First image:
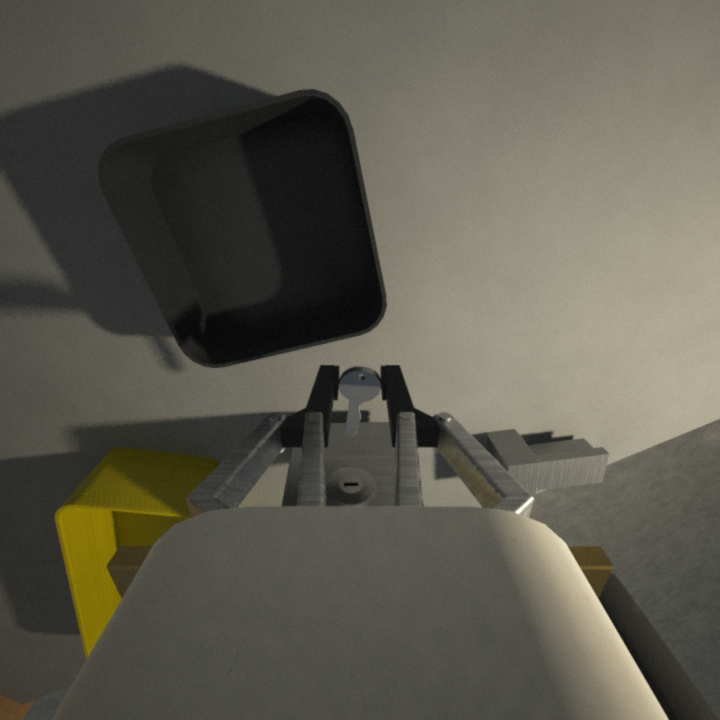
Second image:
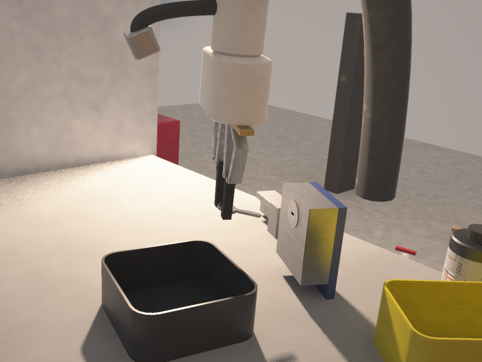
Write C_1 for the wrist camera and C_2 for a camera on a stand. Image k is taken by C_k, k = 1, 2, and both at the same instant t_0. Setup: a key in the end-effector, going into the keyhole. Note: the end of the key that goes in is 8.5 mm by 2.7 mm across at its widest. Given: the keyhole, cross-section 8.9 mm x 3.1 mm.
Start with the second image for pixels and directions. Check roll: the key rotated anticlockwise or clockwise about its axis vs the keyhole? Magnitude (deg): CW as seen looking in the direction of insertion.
clockwise, 3 degrees
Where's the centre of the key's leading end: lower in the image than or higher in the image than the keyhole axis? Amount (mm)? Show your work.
Tip at (260, 215), keyhole at (292, 213)
Gap along the axis ≈ 37.1 mm
Pushed straight in, it lands at (292, 214)
Its miss has a component of 0.8 px toward the bottom of the picture
Scale that way ≈ 0.9 px/mm
Offset = 0.8 / 0.9 = 0.9 mm
So: lower, 0.9 mm
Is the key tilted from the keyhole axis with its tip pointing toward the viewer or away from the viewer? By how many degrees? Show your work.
If it were straight, the key would be seen about 72° from end-on
It's seen about 73° from end-on
Its tail end leans 73 - 72 = 1° away from the viewer, so its tip points toward the viewer
So: toward, 1 degree
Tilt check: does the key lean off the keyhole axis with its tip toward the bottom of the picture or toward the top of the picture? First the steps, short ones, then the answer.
Tip at (260, 215)
50 mm back along its center line: (217, 205)
If it were straight, that would be at (216, 216)
The difference has a component of 11.1 px toward the top of the picture
At about 0.93 px/mm, that's 11.1 / 0.93 = 11.9 mm
Its tail end leans asin(11.9 / 50) = 14° that way, so its tip points toward the bottom of the picture
So: down
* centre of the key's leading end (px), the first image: (351, 434)
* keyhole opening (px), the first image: (351, 484)
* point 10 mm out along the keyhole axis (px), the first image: (351, 472)
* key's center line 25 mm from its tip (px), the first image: (356, 404)
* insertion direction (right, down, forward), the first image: [-0.01, 0.90, 0.43]
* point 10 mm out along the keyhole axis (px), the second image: (284, 214)
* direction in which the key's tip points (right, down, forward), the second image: [0.94, 0.23, 0.24]
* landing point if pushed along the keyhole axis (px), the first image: (351, 483)
